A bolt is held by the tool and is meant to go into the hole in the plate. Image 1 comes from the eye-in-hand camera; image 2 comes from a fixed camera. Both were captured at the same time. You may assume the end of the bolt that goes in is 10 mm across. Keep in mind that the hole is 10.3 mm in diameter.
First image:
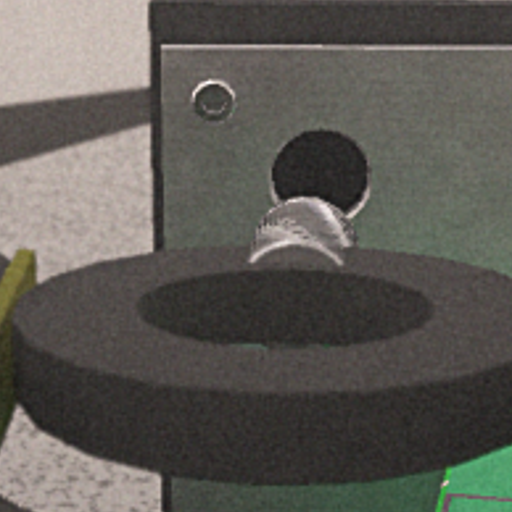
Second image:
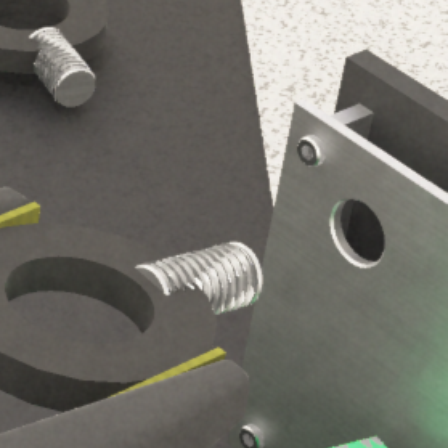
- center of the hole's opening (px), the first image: (320, 178)
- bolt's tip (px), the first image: (305, 248)
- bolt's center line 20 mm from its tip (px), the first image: (293, 306)
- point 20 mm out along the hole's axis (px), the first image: (325, 242)
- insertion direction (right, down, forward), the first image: [-0.01, -0.24, 0.97]
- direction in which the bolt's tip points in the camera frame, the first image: [0.05, -0.12, 0.99]
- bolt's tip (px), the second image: (240, 273)
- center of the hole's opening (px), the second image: (357, 232)
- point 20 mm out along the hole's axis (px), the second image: (258, 276)
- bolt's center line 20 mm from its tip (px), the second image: (134, 301)
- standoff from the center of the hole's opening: 21.9 mm
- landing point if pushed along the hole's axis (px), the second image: (348, 226)
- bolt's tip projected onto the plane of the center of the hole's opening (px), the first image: (303, 177)
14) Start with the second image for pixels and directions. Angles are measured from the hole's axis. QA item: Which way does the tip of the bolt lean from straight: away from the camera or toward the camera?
The tip leans 3° away from the camera.
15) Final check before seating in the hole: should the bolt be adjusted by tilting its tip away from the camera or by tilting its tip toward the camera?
It should be adjusted by tilting its tip 3° toward the camera.
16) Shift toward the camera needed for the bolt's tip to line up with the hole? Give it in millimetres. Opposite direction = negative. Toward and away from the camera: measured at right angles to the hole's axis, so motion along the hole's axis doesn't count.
+1.1
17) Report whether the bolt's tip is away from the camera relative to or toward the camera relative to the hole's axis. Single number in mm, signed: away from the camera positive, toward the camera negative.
+1.1
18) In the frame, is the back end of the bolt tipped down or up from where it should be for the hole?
up
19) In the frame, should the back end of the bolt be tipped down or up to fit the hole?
down
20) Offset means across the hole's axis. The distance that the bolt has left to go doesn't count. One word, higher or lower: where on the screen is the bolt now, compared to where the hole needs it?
higher
